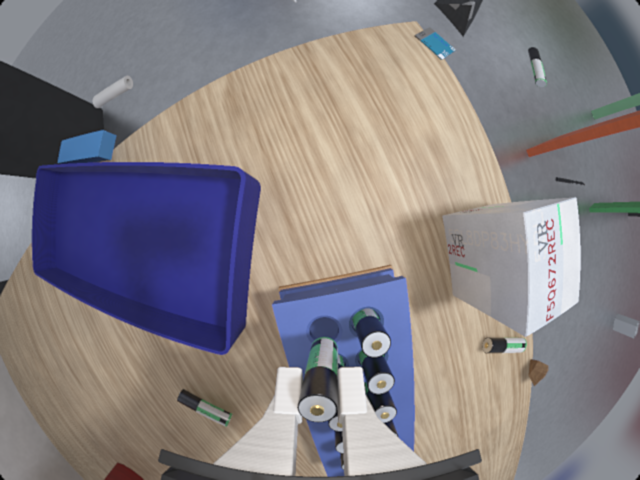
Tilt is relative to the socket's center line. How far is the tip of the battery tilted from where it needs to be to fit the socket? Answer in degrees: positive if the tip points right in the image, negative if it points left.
+3.7°
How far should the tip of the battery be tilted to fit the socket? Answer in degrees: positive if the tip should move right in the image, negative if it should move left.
-3.7°
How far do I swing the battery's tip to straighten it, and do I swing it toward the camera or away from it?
2.2°, toward the camera
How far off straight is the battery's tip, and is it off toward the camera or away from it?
2.2°, away from the camera
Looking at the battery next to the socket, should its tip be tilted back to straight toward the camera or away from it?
Its tip should be tilted back toward the camera.
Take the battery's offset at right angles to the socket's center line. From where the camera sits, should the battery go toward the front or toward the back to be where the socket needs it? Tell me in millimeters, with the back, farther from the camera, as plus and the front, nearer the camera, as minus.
-6 mm
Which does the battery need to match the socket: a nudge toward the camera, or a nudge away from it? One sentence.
It needs a nudge toward the camera.
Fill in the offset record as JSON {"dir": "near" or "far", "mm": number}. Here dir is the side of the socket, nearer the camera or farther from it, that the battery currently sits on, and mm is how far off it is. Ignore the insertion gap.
{"dir": "far", "mm": 6}
